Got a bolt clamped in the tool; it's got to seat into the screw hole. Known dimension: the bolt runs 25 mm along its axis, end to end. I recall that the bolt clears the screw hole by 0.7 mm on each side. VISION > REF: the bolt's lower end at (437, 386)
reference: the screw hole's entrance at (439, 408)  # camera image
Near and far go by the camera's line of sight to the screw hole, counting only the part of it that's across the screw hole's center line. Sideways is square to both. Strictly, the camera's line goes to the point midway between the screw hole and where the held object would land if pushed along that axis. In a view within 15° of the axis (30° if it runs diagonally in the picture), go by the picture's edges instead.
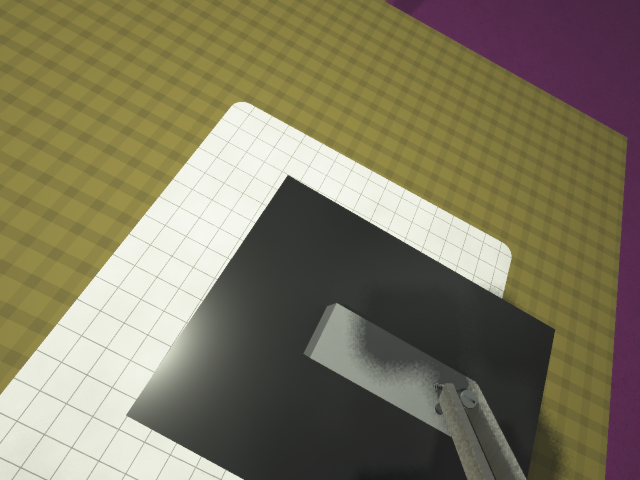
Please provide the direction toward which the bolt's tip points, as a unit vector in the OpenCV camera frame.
[-0.02, 0.31, 0.95]
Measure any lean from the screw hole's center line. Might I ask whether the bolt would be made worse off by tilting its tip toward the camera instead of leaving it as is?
No
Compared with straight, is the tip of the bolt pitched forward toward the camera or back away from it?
The tip is pitched back away from the camera.
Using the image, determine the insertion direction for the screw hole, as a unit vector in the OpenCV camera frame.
[-0.19, 0.29, 0.94]
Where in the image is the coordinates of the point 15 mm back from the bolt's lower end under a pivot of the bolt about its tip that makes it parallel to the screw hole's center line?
(461, 394)
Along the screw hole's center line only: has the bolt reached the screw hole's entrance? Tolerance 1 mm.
Yes
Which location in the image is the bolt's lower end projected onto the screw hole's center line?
(440, 408)
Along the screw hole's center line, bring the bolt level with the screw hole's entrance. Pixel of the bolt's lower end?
(437, 386)
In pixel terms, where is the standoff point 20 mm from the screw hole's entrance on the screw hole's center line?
(474, 424)
